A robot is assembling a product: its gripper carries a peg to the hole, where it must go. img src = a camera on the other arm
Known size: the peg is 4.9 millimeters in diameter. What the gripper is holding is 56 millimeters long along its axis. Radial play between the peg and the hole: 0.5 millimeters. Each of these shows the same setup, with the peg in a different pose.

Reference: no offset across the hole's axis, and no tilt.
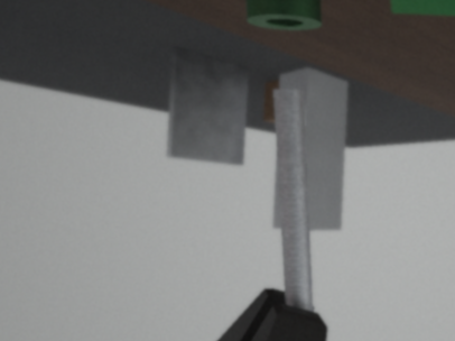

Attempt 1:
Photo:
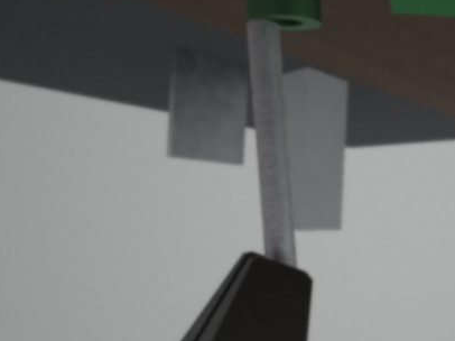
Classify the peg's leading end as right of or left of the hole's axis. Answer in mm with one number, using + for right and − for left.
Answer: -3.5
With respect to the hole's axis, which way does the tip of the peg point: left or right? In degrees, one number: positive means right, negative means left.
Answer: -1
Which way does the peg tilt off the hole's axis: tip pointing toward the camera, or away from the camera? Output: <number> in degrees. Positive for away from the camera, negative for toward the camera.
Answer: 11
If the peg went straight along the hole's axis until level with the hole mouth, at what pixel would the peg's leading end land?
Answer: (262, 21)

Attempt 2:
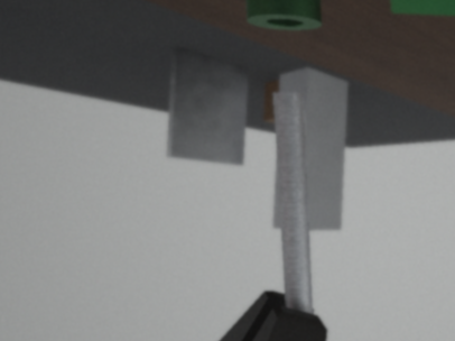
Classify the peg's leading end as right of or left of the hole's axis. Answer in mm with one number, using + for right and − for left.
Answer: -0.1
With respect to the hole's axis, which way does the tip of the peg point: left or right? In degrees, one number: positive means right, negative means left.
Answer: 0
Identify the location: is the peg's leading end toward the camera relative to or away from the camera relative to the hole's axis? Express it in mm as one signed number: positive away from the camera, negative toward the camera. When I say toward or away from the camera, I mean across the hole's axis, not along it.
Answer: 0.1
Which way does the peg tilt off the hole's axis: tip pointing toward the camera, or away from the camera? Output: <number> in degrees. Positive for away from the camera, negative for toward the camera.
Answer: 0
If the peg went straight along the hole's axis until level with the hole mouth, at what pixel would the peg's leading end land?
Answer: (284, 23)

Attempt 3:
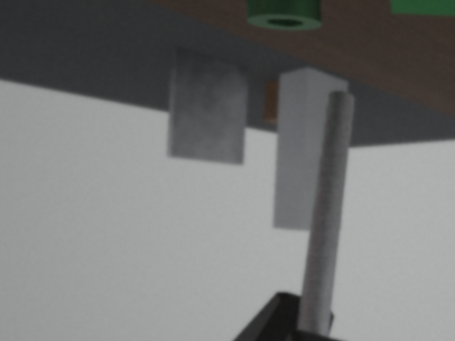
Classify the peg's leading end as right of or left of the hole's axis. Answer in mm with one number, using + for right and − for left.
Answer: 9.1
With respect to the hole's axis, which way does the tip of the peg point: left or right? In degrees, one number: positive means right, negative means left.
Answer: 9
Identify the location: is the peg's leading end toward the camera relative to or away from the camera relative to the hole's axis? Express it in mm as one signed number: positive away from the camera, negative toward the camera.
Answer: 5.7
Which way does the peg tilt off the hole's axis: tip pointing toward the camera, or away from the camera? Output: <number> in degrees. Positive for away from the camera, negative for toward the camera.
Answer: 28
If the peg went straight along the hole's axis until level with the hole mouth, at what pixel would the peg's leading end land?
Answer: (339, 31)

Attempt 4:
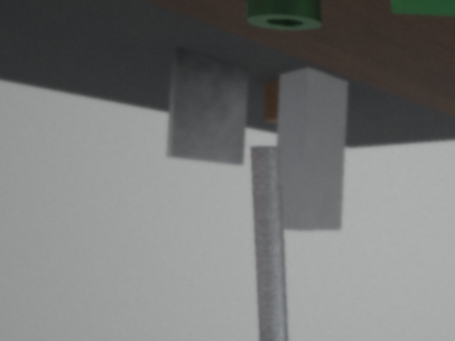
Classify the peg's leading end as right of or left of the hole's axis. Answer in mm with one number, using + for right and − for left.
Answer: -4.2
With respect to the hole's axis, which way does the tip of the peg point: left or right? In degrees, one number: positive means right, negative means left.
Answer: 1
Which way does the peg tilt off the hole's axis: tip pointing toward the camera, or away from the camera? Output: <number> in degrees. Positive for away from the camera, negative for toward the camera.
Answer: 6
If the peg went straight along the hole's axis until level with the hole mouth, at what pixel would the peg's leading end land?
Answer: (257, 21)

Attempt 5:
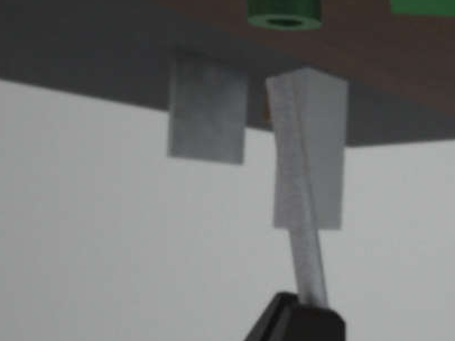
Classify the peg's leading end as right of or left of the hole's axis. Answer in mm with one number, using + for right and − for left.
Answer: -1.1
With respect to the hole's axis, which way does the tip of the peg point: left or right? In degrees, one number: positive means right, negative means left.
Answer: -5
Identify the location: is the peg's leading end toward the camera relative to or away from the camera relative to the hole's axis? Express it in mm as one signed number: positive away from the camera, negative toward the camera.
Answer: -1.0
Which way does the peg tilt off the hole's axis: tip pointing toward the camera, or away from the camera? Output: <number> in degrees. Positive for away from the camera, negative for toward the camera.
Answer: 6
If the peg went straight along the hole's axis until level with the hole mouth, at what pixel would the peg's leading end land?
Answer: (278, 21)

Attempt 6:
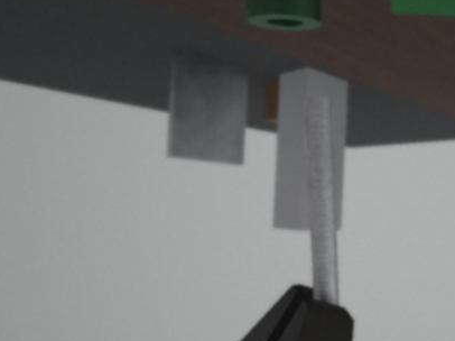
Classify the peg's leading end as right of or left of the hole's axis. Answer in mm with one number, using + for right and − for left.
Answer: 5.0
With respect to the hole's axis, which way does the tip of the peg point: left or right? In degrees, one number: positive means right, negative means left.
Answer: 0
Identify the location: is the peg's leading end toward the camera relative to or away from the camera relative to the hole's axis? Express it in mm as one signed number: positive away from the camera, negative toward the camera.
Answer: 3.9
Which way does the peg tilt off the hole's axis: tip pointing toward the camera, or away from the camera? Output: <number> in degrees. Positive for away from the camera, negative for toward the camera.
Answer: 0
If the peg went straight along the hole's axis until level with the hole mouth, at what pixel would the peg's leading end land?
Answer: (315, 29)
